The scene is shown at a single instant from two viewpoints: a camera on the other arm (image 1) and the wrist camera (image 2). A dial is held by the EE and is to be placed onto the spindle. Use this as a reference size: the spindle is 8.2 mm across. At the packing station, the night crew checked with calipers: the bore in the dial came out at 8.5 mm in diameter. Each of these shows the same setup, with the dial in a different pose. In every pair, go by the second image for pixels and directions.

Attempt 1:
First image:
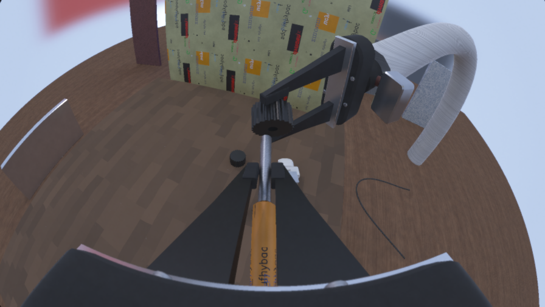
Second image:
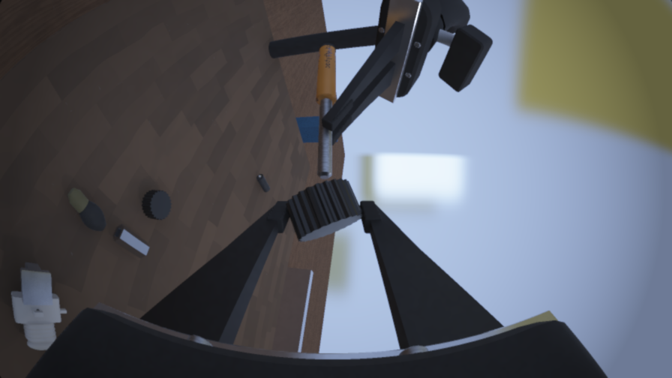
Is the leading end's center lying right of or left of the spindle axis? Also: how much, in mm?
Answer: left, 3 mm

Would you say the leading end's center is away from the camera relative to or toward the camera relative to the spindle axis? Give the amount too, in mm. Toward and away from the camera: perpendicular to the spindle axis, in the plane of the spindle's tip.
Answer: toward, 5 mm

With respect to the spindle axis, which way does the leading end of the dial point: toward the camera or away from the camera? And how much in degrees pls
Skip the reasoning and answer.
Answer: toward, 2°
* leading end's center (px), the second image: (317, 194)
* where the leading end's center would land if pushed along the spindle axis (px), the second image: (318, 173)
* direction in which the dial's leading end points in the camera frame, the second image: [-0.37, -0.89, 0.28]
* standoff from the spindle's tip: 12 mm

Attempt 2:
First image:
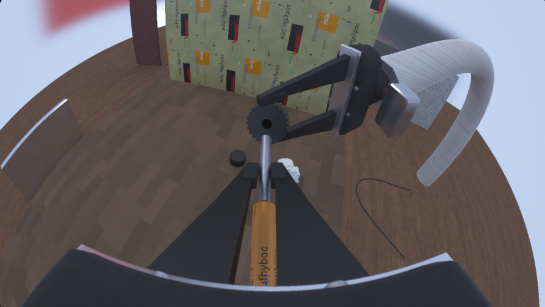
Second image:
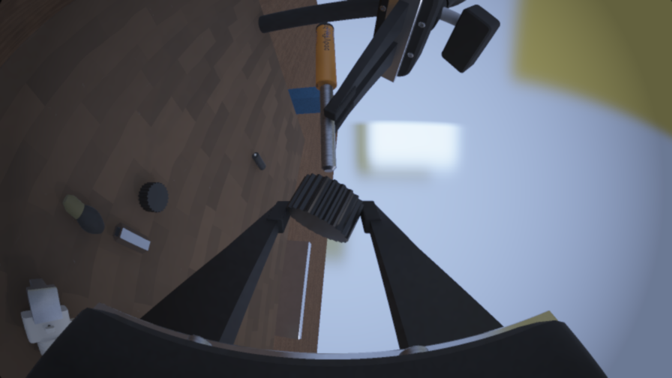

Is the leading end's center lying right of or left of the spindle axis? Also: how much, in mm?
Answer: right, 2 mm

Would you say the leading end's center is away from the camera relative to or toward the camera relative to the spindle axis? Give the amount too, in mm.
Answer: 0 mm

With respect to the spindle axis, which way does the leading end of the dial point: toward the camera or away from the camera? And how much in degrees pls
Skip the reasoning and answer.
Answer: away, 12°
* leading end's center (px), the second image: (333, 194)
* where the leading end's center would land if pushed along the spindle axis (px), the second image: (332, 170)
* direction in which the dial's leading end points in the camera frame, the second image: [0.44, -0.81, 0.38]
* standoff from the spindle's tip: 13 mm

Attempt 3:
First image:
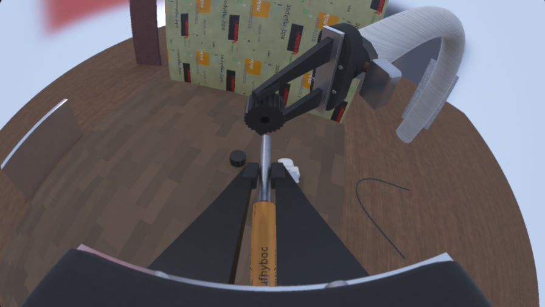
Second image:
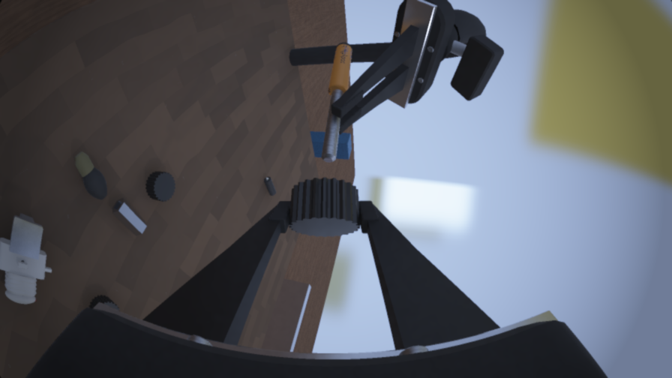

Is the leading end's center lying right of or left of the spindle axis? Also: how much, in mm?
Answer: right, 1 mm

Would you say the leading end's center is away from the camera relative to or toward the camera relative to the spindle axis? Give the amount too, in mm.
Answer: away, 2 mm

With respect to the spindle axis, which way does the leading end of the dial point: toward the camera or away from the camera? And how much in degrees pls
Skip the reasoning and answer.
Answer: away, 1°
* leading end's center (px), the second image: (324, 192)
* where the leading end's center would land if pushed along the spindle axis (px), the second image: (329, 161)
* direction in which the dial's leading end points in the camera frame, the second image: [-0.01, -0.91, 0.42]
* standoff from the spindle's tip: 19 mm

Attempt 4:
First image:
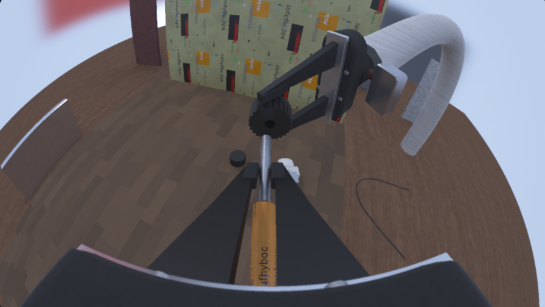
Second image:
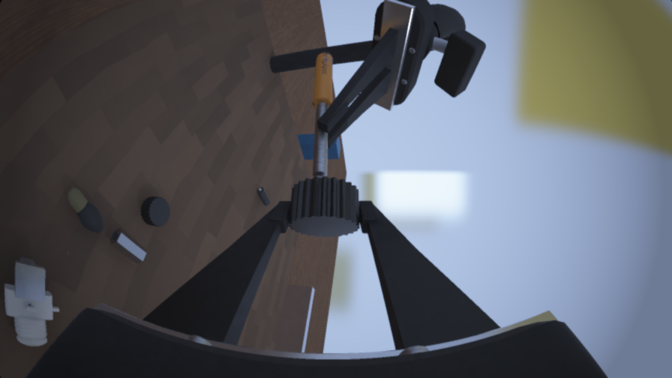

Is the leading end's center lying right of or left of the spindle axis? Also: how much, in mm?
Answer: right, 3 mm

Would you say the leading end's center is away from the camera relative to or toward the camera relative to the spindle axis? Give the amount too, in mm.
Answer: toward, 3 mm

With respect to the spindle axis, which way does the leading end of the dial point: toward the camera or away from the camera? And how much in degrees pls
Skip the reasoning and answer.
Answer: away, 2°
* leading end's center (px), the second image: (325, 192)
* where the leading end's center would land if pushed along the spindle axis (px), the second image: (325, 174)
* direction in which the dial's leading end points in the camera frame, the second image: [0.01, -0.90, 0.45]
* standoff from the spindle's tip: 11 mm
